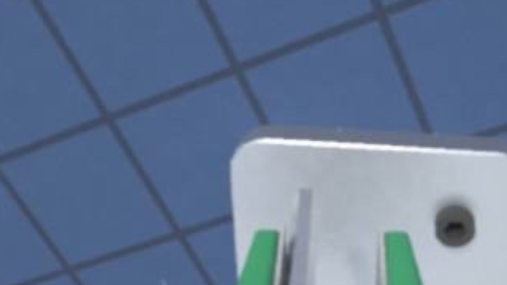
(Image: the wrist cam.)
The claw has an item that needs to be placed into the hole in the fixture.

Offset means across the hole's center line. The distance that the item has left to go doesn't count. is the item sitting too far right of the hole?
no
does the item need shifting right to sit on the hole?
yes
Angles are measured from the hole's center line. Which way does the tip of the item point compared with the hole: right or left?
Left
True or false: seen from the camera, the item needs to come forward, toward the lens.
False
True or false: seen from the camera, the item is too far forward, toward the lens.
True
